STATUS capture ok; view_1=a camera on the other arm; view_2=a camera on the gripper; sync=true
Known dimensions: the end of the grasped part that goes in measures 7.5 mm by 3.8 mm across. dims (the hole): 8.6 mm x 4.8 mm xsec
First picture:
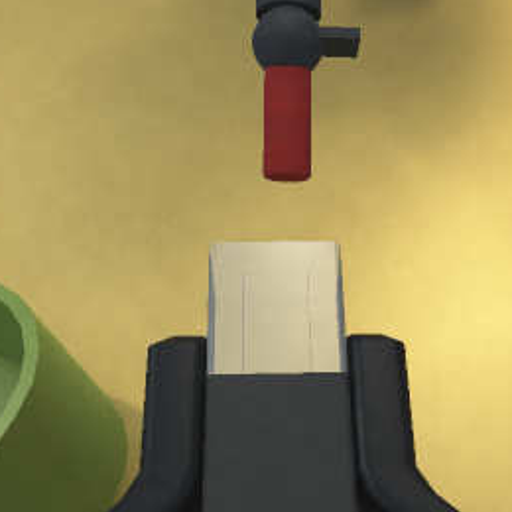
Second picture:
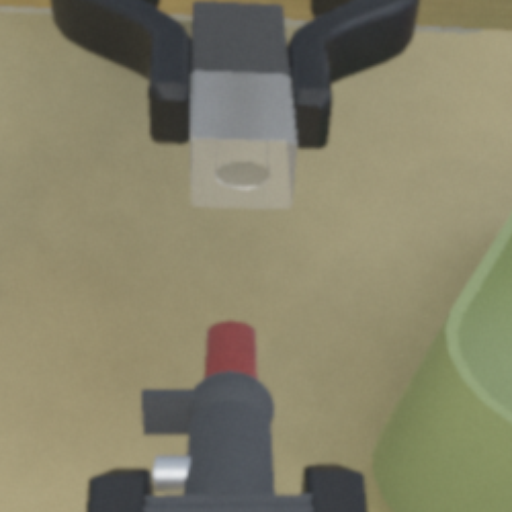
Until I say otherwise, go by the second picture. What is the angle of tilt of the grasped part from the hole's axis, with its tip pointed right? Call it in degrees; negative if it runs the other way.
+1

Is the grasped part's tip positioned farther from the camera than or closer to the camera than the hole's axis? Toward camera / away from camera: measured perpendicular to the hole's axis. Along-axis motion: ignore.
Farther

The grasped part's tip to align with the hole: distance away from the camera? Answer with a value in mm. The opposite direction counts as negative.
-9.8

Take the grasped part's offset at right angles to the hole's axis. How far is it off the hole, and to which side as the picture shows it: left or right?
2.6 mm to the left

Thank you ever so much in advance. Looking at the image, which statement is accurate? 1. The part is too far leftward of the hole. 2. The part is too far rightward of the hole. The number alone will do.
1

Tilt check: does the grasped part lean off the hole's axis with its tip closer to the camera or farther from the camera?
Farther

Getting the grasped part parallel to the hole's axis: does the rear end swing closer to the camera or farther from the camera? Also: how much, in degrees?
Farther, 19°
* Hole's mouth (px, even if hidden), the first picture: [275, 271]
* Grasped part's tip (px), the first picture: [287, 177]
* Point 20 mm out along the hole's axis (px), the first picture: [273, 159]
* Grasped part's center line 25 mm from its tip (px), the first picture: [288, 33]
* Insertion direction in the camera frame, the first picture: [0.05, 0.86, -0.51]
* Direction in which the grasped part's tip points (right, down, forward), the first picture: [0.00, 0.98, -0.21]
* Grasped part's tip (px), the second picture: [231, 331]
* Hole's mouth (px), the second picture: [243, 175]
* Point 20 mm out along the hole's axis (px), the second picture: [246, 258]
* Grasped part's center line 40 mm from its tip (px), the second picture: [229, 483]
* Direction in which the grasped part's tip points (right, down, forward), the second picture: [-0.06, -0.55, 0.83]
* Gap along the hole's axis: 25.3 mm
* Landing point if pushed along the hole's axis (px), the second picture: [228, 224]
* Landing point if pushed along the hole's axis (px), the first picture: [291, 312]
